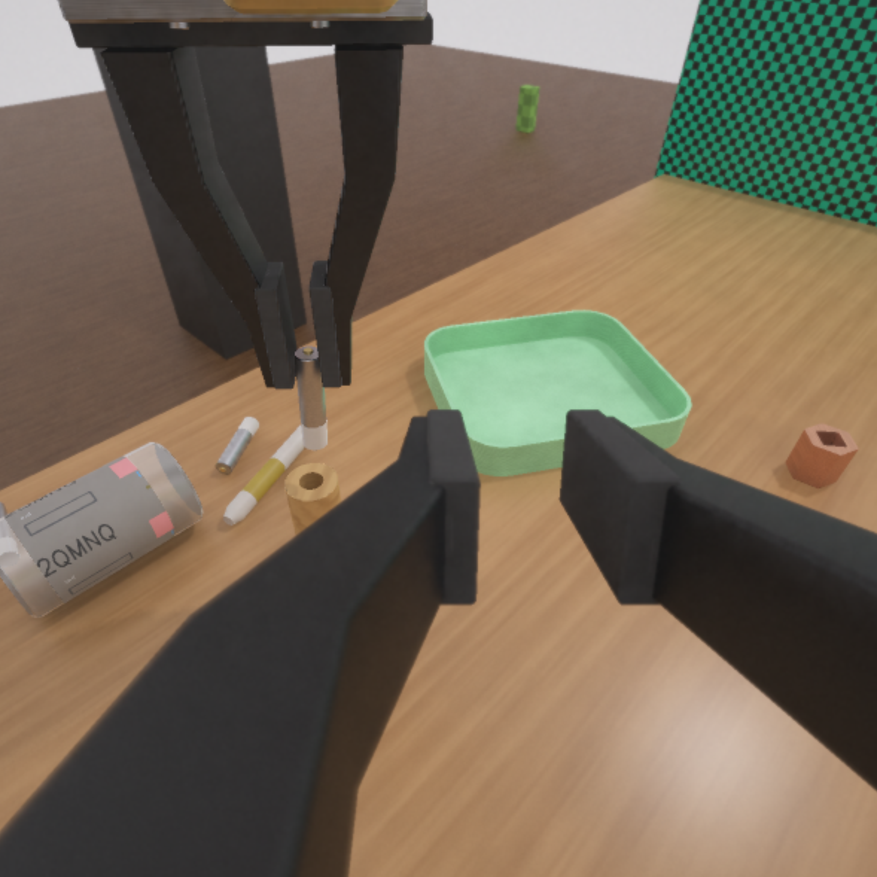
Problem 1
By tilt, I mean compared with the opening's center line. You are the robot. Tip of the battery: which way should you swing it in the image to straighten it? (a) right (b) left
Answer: a
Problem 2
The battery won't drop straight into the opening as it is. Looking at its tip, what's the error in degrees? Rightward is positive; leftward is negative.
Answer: -3.6°
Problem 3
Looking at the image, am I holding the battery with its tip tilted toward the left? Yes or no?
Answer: Yes
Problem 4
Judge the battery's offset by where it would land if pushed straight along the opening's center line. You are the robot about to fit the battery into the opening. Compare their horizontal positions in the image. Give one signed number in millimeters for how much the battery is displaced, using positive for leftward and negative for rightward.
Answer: -4 mm
